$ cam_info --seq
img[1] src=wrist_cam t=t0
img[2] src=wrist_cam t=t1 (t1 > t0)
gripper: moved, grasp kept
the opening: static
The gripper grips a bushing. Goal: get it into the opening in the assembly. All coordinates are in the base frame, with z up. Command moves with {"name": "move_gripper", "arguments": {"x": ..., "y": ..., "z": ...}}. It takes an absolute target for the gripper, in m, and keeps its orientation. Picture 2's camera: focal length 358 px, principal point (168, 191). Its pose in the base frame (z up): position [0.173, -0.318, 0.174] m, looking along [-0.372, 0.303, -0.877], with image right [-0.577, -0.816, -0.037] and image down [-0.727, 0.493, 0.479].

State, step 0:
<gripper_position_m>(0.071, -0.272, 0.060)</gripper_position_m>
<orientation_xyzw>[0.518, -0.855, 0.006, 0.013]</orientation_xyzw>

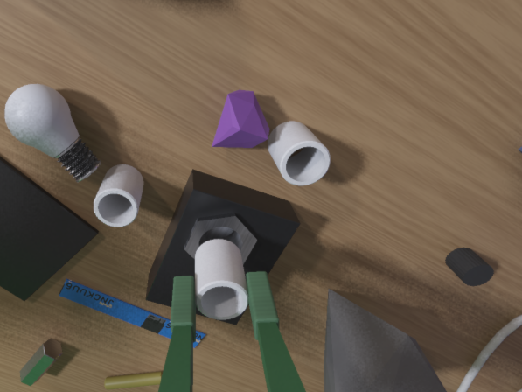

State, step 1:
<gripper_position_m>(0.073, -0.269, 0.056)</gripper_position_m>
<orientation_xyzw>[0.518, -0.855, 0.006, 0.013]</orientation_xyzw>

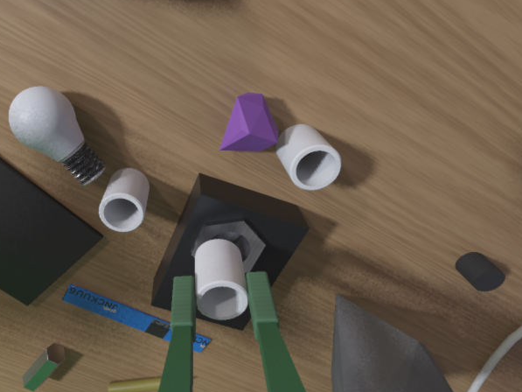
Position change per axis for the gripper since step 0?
(0.002, 0.003, -0.004)
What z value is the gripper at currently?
0.056
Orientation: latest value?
[0.518, -0.855, 0.006, 0.013]
